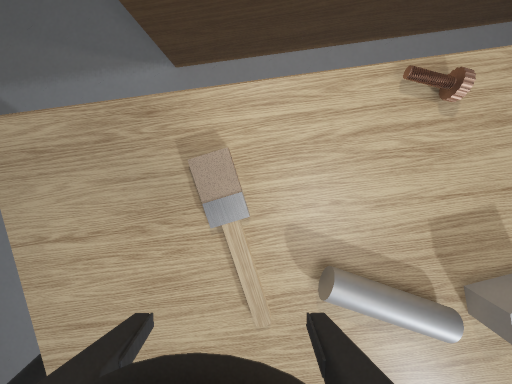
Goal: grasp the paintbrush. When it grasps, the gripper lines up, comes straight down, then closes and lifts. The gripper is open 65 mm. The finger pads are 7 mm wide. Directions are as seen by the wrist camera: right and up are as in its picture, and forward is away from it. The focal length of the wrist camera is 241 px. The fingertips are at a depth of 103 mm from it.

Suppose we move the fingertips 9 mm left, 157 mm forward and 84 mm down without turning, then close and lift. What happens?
A finger hits the paintbrush on the way in.

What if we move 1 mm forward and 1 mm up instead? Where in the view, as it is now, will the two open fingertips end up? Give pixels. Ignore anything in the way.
(155, 314) and (305, 314)

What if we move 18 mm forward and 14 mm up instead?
(168, 272) and (298, 272)
